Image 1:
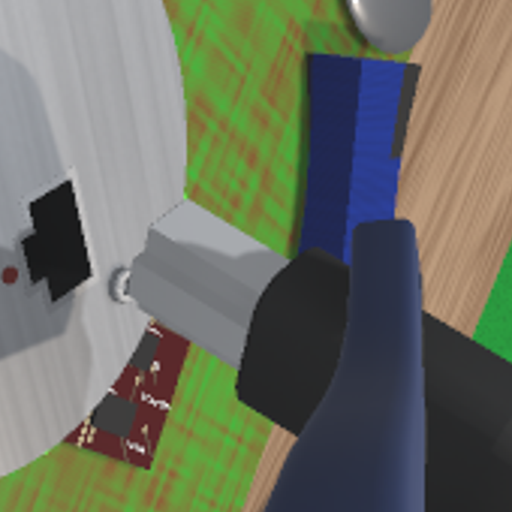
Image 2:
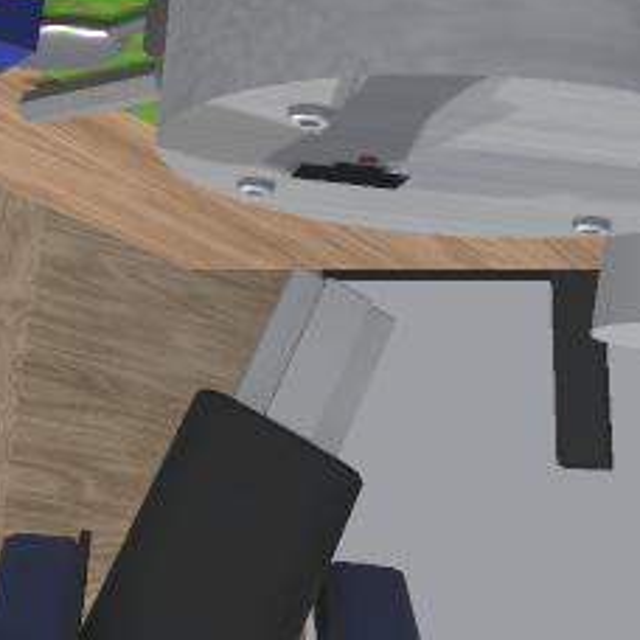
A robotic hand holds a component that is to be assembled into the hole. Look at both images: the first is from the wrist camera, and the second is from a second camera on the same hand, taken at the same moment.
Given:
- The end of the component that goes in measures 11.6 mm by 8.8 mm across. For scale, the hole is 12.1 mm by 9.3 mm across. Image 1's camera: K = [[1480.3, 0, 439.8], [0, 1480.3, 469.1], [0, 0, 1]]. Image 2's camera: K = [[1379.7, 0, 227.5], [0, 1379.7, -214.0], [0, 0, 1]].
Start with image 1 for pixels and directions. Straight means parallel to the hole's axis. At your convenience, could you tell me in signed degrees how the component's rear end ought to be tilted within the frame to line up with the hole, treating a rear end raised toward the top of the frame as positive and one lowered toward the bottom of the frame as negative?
+18.4°
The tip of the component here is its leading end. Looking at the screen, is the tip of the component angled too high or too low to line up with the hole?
Too high
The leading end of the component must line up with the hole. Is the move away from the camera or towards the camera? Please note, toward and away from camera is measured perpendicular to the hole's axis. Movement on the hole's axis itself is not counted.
towards
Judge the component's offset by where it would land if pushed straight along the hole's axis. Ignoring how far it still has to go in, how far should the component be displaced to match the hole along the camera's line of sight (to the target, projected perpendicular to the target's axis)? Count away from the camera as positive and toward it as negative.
-1.7 mm
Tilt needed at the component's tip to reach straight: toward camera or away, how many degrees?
Away, 13.6°
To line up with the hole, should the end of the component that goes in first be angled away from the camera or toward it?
away
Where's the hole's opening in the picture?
(61, 241)
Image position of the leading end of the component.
(159, 252)
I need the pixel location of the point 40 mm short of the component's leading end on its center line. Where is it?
(472, 443)
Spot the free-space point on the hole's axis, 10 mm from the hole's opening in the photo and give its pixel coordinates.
(132, 256)
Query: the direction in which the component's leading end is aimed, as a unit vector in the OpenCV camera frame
[-0.84, -0.52, 0.16]
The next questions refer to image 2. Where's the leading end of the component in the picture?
(341, 295)
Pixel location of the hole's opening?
(350, 176)
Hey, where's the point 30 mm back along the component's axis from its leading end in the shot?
(211, 584)
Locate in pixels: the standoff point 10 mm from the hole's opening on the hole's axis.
(346, 271)
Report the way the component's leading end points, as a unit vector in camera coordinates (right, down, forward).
[0.46, -0.76, 0.47]
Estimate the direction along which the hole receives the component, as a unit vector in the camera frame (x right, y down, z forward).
[0.08, -0.87, 0.48]
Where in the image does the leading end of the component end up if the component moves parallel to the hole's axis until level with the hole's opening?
(345, 180)
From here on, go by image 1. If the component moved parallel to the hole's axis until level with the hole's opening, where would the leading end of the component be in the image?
(72, 234)
